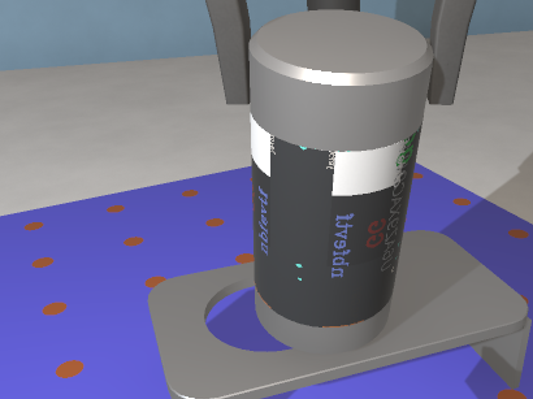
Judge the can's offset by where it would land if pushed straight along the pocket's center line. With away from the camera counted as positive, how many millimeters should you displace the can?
6 mm

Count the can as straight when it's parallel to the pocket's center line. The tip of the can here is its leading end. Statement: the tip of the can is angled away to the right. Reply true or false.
false

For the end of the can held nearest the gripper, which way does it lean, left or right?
right

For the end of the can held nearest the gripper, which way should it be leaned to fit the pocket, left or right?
left

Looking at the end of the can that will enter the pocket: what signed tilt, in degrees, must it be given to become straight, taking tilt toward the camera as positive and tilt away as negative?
11°

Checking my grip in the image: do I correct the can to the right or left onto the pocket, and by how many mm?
Left, 18 mm

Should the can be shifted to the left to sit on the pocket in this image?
Yes

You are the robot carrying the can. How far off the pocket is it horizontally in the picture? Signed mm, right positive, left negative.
+18 mm
